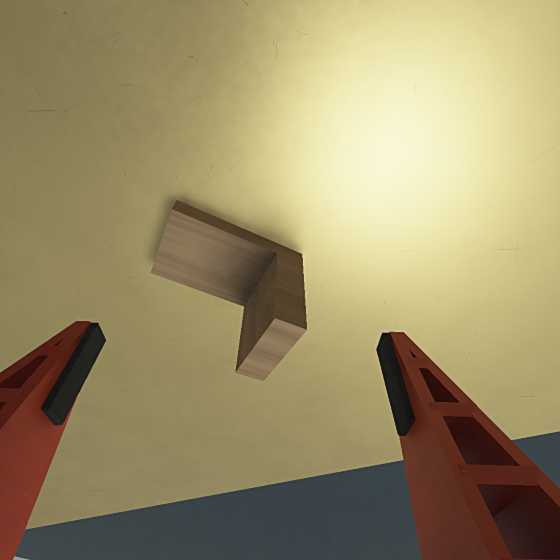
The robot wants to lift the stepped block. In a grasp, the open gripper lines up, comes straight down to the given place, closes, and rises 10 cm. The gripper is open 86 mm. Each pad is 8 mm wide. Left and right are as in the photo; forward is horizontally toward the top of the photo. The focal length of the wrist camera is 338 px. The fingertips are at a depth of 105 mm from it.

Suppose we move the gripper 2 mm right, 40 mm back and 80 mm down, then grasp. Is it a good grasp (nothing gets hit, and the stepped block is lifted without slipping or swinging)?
Yes.

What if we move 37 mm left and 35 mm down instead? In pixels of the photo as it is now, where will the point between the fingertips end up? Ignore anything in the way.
(156, 264)

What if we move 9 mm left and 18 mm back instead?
(218, 369)
